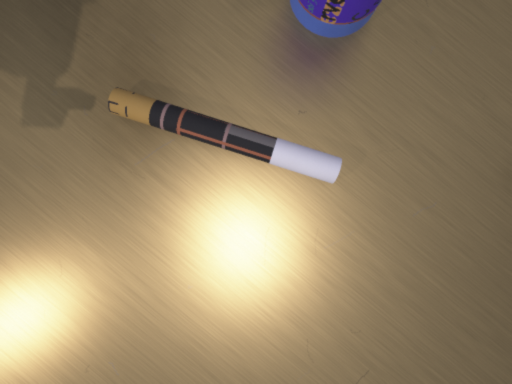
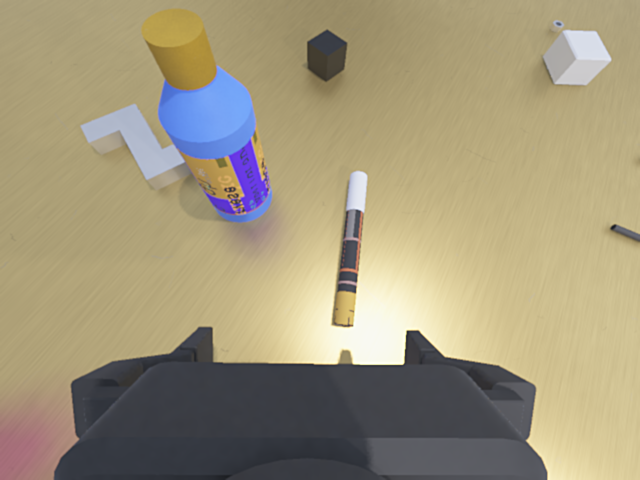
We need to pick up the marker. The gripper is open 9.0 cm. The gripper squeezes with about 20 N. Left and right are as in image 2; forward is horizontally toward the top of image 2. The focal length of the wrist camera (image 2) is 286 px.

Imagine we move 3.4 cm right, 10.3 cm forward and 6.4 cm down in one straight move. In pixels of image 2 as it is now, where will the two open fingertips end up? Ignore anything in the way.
[298, 213] and [407, 216]

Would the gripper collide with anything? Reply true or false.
false

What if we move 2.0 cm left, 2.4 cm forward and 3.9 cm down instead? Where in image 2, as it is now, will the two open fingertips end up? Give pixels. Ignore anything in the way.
[205, 307] and [349, 309]

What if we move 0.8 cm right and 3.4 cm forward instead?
[239, 275] and [412, 278]

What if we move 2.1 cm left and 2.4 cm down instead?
[188, 346] and [352, 348]

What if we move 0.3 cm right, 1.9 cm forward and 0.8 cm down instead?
[229, 307] and [401, 309]

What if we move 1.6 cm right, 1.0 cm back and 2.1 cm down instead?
[255, 365] and [424, 367]

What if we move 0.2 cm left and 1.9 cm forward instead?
[215, 303] and [396, 306]

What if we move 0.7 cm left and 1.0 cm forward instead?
[200, 323] and [386, 325]

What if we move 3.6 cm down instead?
[232, 347] and [385, 349]
